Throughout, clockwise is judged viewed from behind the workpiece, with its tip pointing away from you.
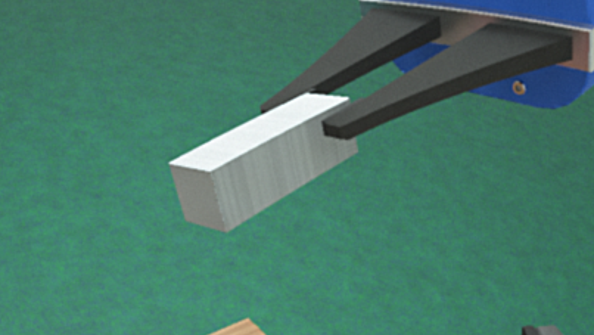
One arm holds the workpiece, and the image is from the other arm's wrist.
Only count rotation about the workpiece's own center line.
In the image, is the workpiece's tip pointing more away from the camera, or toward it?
Toward
